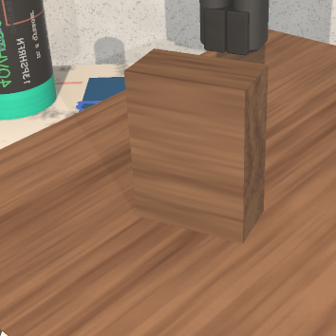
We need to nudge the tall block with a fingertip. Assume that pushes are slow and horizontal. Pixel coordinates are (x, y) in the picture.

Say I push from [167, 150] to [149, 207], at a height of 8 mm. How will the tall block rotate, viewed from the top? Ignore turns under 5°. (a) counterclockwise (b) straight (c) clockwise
a

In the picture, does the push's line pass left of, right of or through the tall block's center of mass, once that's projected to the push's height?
Left of it

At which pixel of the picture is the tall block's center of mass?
[198, 145]
